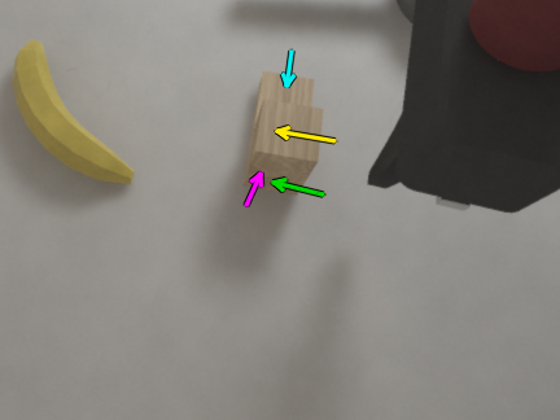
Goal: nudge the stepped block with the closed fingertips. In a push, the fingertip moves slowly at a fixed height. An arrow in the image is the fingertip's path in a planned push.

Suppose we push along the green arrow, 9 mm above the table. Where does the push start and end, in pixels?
From (322, 194) to (273, 182)

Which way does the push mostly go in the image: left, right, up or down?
left

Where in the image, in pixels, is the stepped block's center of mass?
(281, 137)

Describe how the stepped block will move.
It slides, and turns clockwise by about 25° (seen from above).
